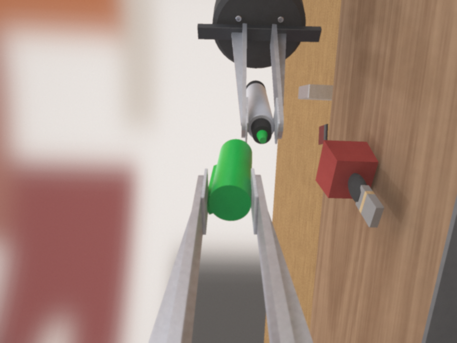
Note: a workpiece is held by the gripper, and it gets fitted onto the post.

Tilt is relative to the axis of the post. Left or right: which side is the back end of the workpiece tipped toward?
Left

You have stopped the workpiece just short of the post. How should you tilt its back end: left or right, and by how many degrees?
Right, 2°

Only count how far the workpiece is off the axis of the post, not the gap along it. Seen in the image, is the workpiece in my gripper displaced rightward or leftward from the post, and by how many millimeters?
Leftward, 15.5 mm

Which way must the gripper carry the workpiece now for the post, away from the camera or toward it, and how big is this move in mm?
Away from the camera, 2.1 mm.

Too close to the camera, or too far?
Too close.
